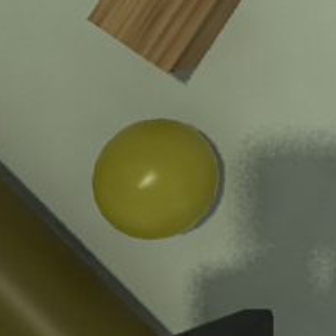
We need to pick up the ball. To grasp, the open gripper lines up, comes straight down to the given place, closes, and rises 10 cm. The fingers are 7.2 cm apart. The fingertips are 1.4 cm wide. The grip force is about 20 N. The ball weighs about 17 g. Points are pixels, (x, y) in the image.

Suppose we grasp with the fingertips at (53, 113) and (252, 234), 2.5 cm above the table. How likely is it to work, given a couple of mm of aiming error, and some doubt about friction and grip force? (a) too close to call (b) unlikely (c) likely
a
